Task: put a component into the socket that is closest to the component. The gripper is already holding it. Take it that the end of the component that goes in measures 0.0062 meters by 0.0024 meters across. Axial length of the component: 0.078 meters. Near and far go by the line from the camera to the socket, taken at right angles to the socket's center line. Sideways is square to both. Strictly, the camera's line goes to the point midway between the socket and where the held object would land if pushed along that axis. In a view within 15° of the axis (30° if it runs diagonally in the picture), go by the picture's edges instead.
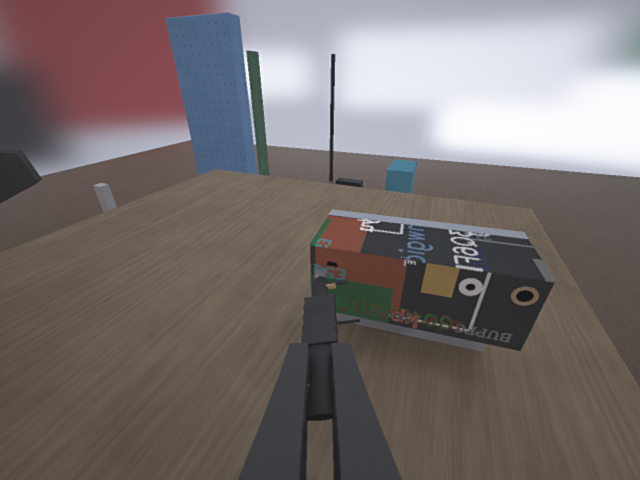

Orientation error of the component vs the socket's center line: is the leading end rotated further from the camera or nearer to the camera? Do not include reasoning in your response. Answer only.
further
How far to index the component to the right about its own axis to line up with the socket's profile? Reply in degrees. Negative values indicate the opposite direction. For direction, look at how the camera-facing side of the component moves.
10
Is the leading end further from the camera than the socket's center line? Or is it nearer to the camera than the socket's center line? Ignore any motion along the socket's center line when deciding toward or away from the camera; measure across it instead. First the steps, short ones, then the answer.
Leading end at [319, 269], socket at [332, 264]
Gap along the axis ≈ 3.3 mm
Pushed straight in, it lands at [321, 266]
Its miss has a component of 6.4 px further from the camera
Scale that way ≈ 1.48 px/mm
Offset = 6.4 / 1.48 = 4.3 mm
So: further
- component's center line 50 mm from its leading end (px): [319, 343]
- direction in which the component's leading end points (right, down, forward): [0.00, -0.48, 0.88]
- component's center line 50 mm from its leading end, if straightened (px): [282, 340]
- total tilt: 17 deg
